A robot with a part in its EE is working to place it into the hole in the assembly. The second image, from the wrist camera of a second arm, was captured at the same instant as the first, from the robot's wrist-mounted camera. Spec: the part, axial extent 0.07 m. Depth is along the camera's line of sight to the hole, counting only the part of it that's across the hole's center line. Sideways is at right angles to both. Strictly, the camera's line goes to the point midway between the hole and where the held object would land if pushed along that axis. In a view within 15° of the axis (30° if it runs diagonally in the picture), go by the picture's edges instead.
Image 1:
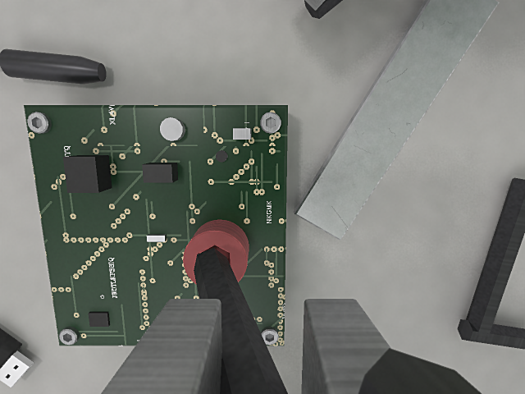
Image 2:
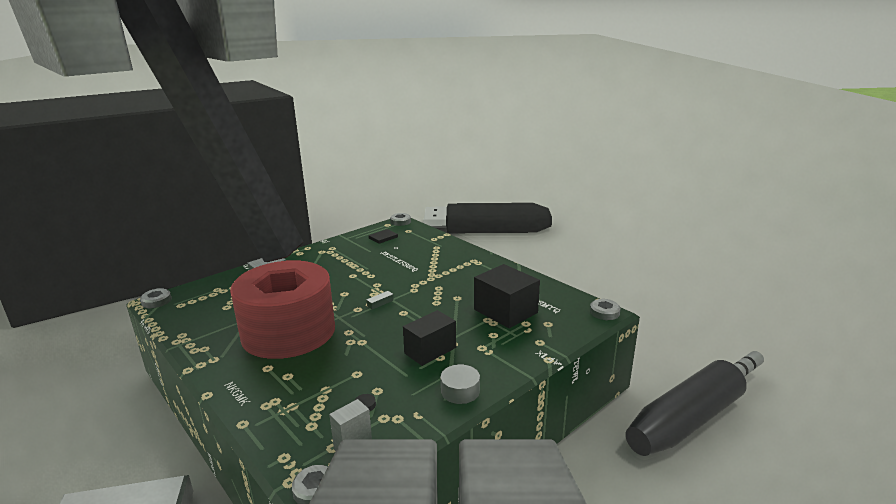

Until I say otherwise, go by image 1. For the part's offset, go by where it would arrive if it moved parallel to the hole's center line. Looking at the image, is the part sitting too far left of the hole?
Yes

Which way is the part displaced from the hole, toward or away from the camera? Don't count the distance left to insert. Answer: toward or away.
toward

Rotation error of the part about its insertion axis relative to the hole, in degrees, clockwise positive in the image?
+14

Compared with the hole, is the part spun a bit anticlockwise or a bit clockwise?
clockwise

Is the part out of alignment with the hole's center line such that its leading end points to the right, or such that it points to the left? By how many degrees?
18 degrees left

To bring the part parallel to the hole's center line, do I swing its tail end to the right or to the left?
left
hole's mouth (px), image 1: (215, 261)
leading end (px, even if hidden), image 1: (210, 262)
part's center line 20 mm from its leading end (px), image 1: (223, 305)
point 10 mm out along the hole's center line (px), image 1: (209, 276)
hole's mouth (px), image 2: (280, 280)
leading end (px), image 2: (282, 249)
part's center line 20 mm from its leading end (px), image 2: (231, 158)
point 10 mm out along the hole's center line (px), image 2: (273, 235)
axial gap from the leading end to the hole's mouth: 8.0 mm
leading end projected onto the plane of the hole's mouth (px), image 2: (288, 285)
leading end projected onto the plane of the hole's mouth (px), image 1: (214, 251)
